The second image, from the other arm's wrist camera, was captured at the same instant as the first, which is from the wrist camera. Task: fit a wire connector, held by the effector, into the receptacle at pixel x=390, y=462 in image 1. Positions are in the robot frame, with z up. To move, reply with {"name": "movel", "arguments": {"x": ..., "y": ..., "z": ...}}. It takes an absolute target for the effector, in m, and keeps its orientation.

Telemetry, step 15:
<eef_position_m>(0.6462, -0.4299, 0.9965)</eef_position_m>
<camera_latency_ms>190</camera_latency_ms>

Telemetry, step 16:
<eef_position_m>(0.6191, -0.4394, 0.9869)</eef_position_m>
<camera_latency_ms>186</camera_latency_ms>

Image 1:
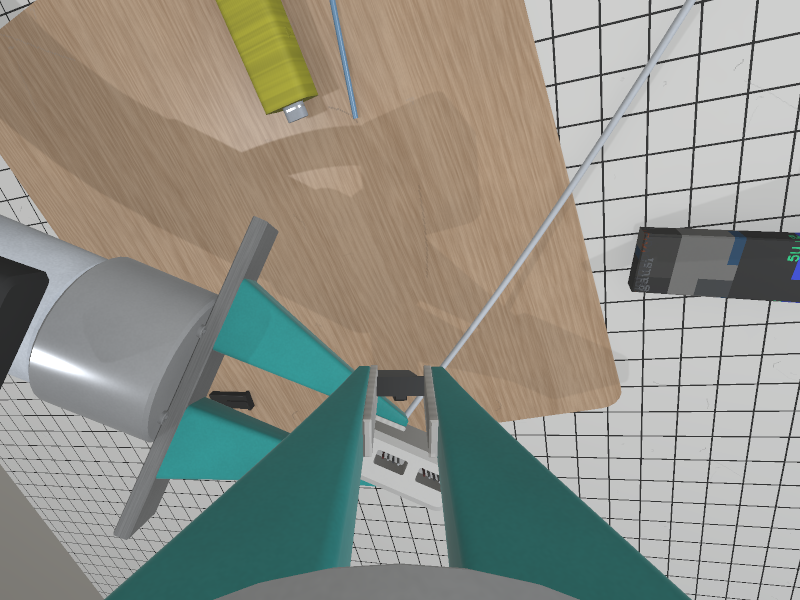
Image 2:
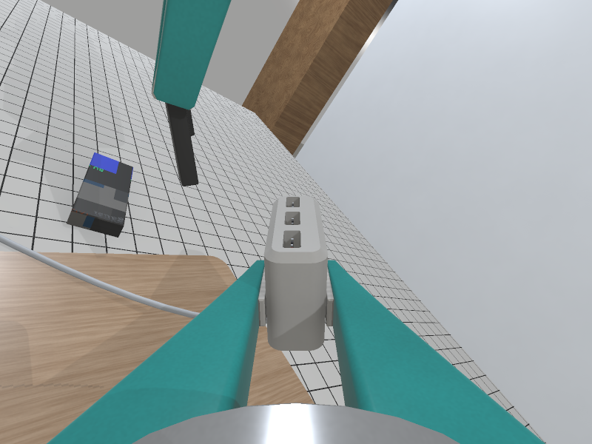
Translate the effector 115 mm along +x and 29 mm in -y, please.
{"name": "movel", "arguments": {"x": 0.7341, "y": -0.4684, "z": 0.9869}}
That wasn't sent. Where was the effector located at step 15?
(0.6462, -0.4299, 0.9965)
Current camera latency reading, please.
186 ms
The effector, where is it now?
(0.6191, -0.4394, 0.9869)
